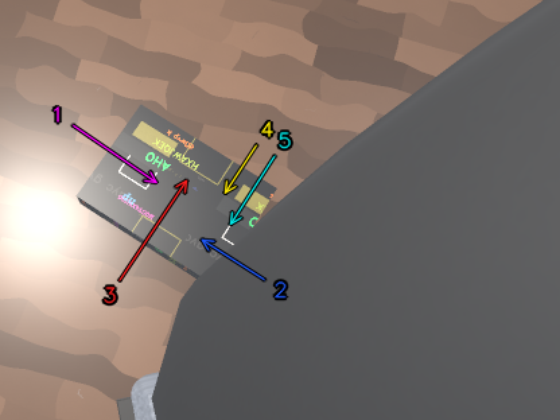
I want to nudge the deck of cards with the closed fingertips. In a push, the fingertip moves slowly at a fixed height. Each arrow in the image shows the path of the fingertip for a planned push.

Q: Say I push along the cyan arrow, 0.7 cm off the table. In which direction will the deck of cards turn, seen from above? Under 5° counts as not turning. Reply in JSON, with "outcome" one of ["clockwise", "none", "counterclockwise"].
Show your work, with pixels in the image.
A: The push goes from (274, 156) to (230, 223).
In the image, it goes mostly down.
The center of mass is at (176, 196).
The push's line passes right of the center of mass.
Pushing down, right of the center of mass, turns it clockwise.
Answer: {"outcome": "clockwise"}
